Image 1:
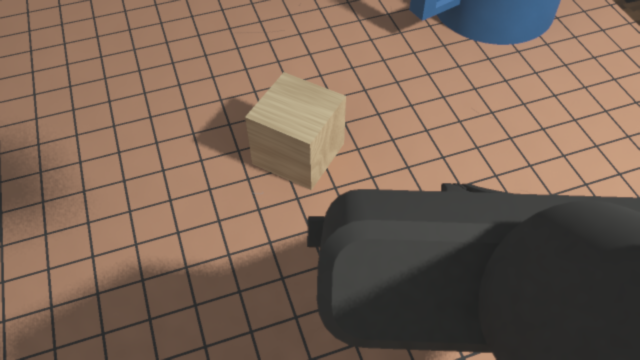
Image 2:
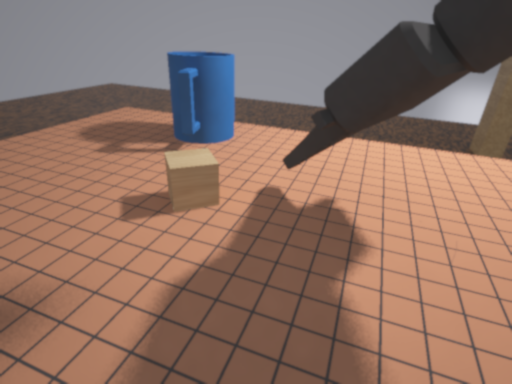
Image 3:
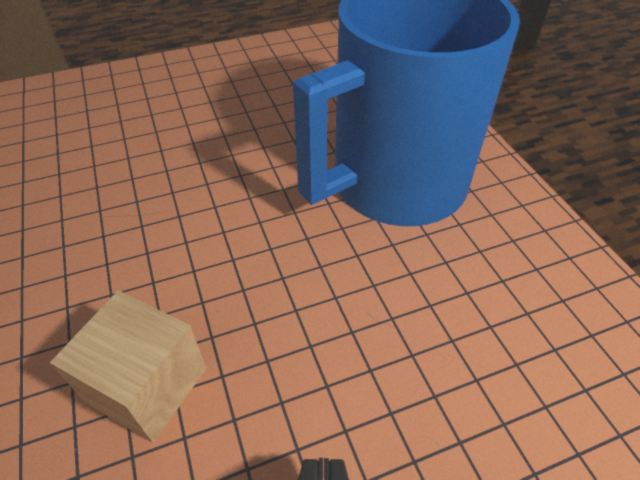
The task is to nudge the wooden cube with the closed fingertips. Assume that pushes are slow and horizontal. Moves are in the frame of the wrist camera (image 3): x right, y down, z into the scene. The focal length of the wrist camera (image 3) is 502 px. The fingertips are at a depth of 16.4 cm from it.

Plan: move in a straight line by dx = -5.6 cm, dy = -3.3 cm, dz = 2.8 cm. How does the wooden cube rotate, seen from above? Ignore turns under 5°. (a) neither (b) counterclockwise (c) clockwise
b

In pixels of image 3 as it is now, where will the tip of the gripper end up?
(176, 352)
